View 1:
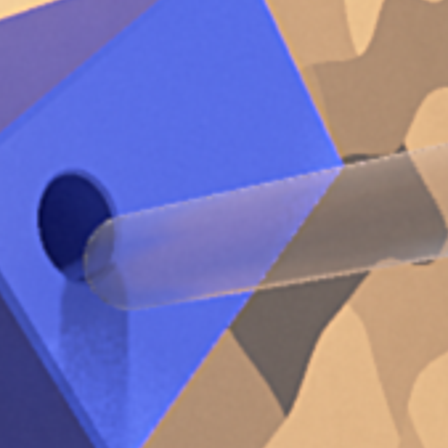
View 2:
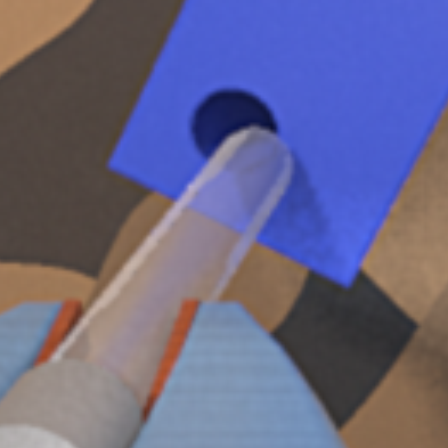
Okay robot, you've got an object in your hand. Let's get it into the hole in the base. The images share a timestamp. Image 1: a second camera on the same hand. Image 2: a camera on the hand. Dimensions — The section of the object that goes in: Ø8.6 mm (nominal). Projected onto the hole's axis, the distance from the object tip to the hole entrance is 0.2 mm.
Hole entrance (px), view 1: x=80, y=226
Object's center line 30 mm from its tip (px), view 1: x=376, y=214
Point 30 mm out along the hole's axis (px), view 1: x=359, y=165
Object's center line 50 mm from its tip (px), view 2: x=155, y=307
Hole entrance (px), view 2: x=234, y=132
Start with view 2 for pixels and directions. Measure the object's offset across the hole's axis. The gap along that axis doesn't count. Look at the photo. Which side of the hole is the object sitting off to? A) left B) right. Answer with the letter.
B
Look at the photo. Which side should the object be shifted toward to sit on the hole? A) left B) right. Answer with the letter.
A
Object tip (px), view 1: x=97, y=269
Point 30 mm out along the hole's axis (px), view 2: x=172, y=209
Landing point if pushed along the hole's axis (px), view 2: x=262, y=155
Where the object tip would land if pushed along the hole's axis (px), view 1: x=96, y=269
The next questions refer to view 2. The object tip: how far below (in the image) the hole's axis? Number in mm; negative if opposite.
2.9
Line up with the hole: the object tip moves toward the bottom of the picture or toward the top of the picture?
Up
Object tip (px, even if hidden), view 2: x=261, y=156
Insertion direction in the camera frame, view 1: [-0.84, 0.18, 0.51]
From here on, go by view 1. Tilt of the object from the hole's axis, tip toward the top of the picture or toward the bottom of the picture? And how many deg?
0°
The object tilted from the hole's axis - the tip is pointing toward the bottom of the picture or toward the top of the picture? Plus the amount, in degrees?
0°
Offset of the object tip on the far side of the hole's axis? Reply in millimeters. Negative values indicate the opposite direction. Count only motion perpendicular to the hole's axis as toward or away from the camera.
0.9
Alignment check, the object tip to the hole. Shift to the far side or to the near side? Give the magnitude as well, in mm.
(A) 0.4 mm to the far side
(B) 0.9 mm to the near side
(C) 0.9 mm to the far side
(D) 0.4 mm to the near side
B
